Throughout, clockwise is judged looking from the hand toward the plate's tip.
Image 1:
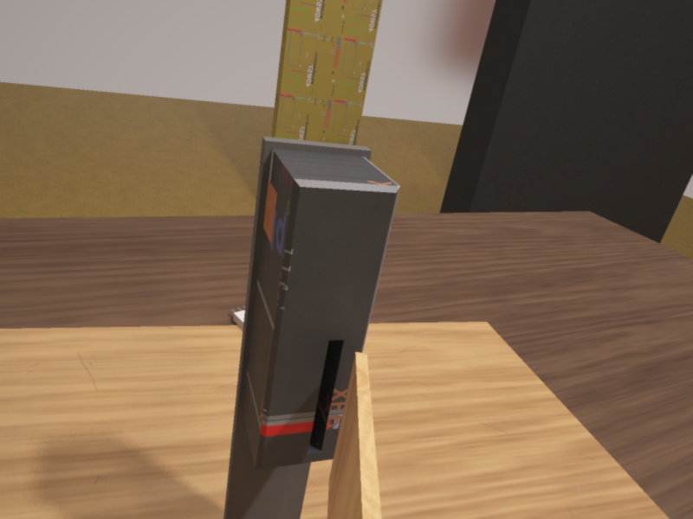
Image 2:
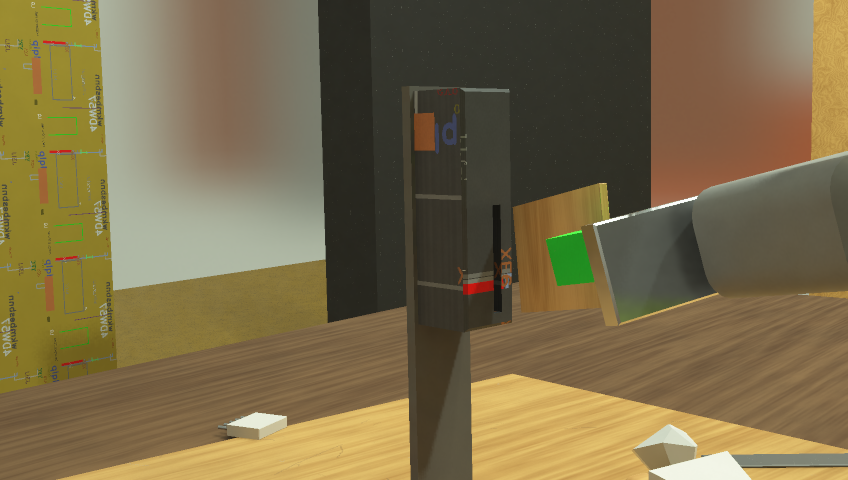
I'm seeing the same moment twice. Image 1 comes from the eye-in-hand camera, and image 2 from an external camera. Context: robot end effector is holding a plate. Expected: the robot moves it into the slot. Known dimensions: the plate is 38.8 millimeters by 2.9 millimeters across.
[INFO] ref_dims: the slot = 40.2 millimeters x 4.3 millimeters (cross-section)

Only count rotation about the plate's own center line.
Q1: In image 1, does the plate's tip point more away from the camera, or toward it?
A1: away

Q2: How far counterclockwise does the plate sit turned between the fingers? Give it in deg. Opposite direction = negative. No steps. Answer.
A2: -11

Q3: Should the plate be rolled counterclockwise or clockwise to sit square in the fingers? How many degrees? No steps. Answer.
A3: counterclockwise, 11 degrees
